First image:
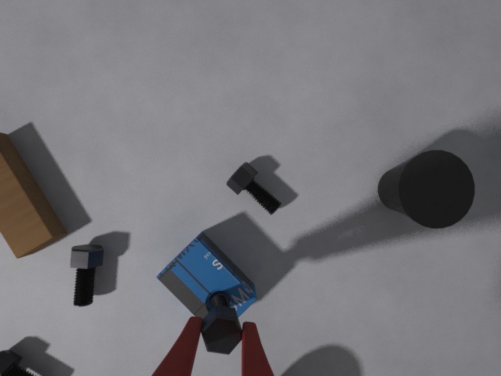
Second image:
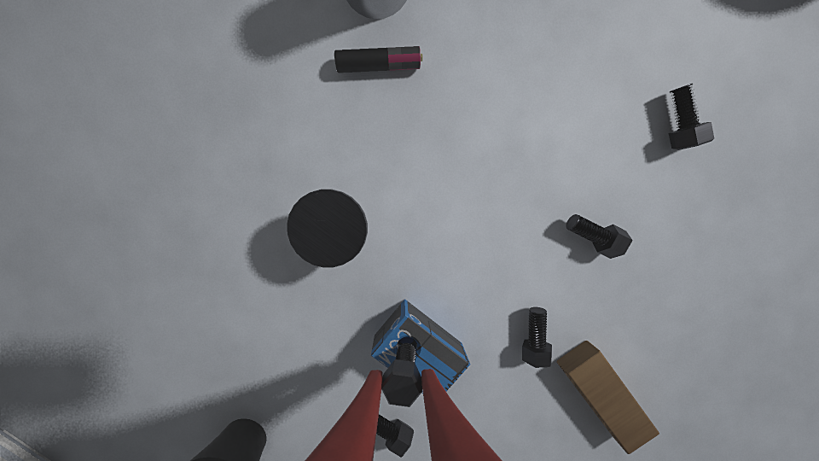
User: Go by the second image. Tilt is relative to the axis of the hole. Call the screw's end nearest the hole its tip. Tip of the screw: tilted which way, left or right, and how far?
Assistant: 5.4° to the right
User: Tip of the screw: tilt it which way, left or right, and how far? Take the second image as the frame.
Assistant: 5.4° to the left
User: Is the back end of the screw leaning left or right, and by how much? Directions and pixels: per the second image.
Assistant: Left, 5.4°
